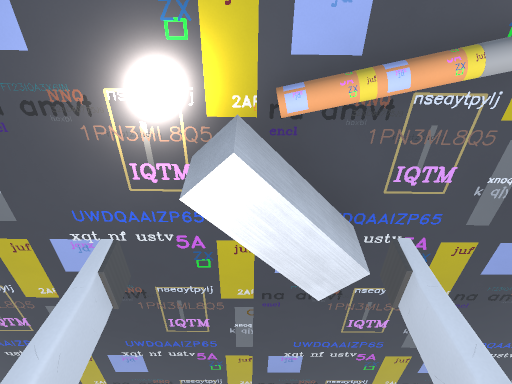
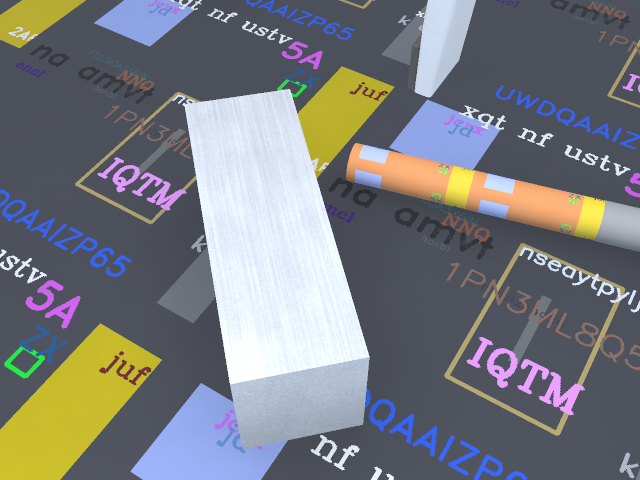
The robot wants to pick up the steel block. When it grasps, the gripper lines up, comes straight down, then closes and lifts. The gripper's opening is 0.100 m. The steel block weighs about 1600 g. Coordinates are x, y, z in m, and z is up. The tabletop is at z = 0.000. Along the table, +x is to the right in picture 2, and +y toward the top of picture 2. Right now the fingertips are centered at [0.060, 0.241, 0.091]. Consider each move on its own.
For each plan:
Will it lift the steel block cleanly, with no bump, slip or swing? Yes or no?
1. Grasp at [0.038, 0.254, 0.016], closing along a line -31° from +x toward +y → No
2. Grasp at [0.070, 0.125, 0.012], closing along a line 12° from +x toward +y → No
